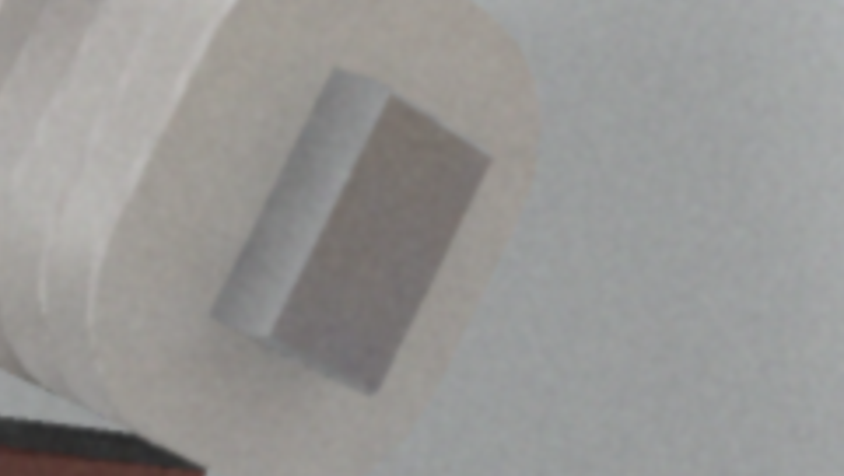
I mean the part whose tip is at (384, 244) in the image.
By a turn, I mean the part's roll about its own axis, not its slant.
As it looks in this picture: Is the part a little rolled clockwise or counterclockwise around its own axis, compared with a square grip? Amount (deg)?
20 deg clockwise
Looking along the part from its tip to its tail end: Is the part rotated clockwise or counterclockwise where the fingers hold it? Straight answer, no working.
clockwise
